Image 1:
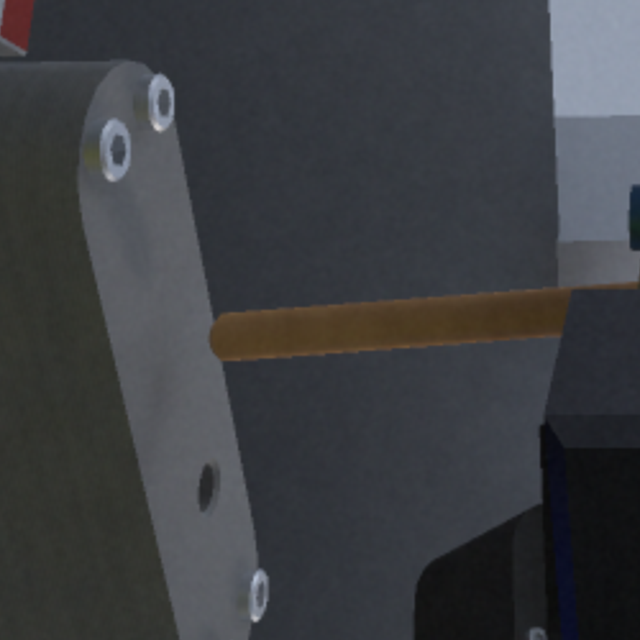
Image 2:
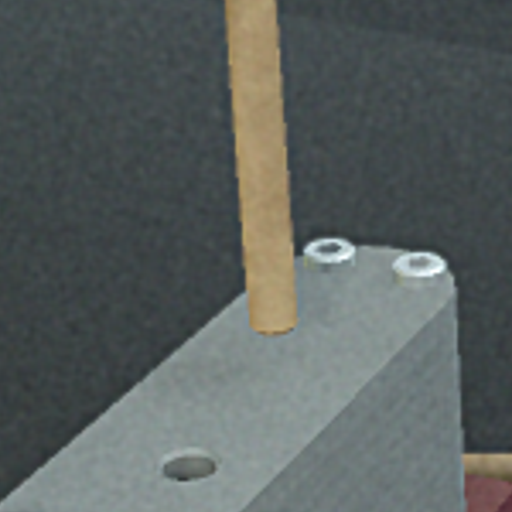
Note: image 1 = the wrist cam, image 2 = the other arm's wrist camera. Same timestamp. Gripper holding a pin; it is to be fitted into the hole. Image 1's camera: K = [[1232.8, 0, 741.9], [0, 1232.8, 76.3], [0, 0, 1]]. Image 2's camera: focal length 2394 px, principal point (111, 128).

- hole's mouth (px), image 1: (209, 487)
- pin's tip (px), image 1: (216, 337)
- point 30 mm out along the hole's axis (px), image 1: (499, 477)
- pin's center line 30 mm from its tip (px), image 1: (520, 314)
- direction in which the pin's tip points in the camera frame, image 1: [-1.00, 0.08, 0.03]
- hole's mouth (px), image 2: (188, 463)
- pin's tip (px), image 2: (274, 330)
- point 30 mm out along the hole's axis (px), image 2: (159, 153)
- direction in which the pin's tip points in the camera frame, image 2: [0.09, 0.96, 0.27]
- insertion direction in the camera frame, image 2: [0.09, 0.93, 0.36]
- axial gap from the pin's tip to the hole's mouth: 4.1 mm
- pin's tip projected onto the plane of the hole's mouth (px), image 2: (277, 369)
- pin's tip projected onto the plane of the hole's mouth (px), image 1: (173, 339)
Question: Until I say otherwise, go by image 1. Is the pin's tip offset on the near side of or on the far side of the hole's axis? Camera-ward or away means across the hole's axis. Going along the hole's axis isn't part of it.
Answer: near side
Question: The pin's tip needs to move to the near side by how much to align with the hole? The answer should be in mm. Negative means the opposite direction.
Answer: -12.3
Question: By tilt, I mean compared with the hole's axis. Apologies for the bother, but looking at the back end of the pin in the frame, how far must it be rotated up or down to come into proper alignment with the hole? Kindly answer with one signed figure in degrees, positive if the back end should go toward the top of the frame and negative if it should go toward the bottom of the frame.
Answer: -2°
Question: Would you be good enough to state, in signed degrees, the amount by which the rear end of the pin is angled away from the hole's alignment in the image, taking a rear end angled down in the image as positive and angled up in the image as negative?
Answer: -2°
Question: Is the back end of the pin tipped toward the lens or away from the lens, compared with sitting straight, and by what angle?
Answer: Toward the lens, 5°
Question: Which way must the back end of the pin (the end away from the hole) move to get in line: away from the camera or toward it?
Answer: Away from the camera
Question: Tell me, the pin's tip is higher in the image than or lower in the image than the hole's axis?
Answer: higher
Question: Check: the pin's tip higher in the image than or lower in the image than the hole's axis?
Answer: higher
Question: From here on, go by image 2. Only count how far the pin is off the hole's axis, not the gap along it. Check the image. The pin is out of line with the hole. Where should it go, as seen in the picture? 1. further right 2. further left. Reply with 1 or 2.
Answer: 2
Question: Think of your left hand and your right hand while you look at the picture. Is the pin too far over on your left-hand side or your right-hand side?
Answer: It's too far over on the right-hand side.
